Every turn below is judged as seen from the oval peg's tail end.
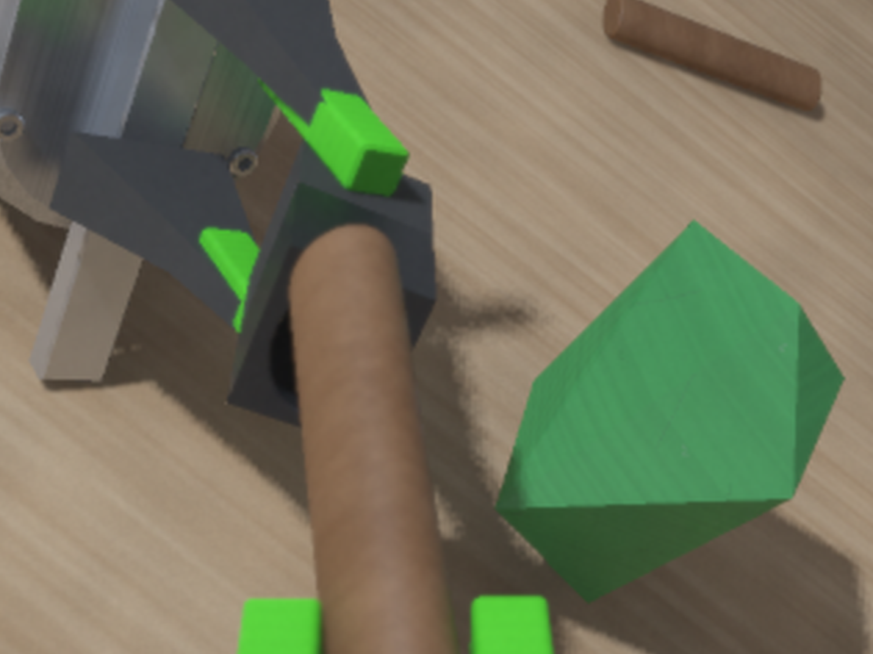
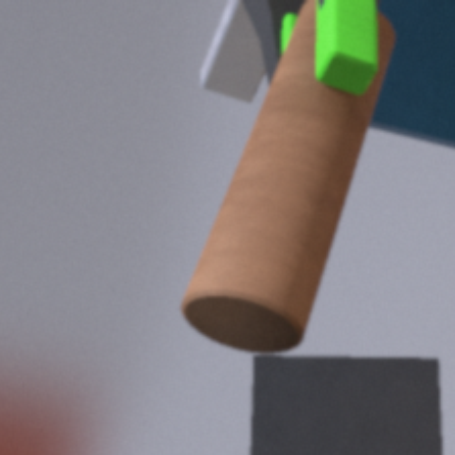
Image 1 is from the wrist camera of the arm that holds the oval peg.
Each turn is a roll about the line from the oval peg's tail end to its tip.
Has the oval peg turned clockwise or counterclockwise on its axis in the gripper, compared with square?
Clockwise
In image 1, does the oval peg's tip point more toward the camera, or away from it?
Away
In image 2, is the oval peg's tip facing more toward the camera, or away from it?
Toward
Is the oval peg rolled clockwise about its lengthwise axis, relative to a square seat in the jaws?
Yes
